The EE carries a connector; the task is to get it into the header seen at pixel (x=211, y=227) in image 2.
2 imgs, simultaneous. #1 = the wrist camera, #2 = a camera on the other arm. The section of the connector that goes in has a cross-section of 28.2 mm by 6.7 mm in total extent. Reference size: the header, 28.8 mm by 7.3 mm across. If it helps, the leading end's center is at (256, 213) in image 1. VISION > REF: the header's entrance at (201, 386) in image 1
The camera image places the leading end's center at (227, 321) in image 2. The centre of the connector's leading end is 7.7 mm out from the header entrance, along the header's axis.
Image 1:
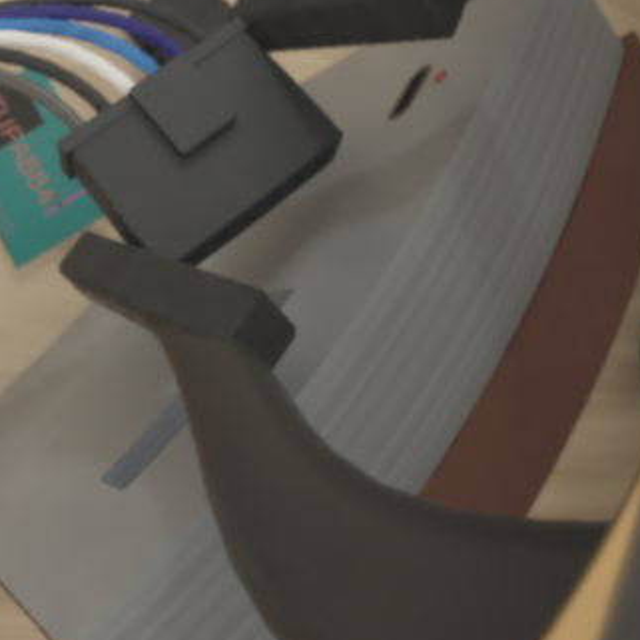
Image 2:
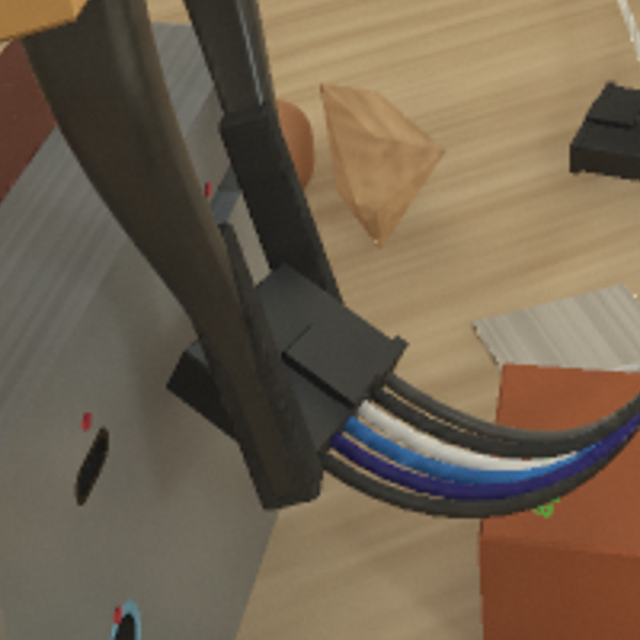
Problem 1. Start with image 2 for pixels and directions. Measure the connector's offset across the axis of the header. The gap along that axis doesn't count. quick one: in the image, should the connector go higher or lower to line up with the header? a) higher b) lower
a
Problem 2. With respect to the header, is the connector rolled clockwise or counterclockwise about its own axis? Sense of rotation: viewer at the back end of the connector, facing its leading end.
clockwise
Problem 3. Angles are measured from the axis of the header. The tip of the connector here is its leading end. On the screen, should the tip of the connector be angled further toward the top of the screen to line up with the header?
No
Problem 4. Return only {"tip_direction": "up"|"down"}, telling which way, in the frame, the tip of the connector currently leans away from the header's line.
{"tip_direction": "up"}
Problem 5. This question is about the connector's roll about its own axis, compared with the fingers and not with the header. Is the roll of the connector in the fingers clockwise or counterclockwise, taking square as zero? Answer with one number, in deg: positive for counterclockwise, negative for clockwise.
7.9
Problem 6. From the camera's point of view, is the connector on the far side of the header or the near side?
The near side
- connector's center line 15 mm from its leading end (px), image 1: (180, 122)
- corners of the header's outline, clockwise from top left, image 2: (236, 152), (240, 193), (183, 310), (178, 265)
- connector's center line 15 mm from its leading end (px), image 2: (319, 389)
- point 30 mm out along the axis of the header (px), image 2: (417, 243)
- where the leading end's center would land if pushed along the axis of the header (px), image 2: (171, 316)
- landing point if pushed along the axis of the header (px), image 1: (294, 262)
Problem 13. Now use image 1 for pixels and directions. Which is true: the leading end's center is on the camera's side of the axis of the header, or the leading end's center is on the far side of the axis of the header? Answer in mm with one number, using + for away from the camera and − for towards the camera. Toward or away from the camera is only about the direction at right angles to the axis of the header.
9.0
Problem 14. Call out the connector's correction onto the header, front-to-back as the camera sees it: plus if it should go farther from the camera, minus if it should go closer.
-9.0 mm
